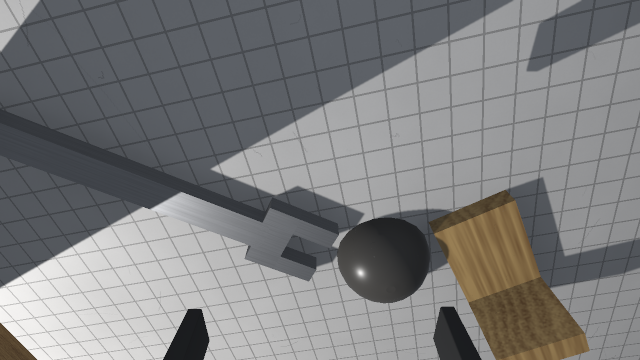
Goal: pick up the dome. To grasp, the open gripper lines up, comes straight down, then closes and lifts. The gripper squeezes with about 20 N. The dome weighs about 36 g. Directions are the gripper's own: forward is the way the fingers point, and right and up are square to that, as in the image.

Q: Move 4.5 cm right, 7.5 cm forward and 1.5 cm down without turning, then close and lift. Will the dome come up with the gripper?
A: No

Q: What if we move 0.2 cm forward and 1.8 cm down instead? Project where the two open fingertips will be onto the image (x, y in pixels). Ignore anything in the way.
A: (215, 350) and (427, 348)

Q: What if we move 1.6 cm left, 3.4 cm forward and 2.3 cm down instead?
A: (201, 297) and (374, 296)
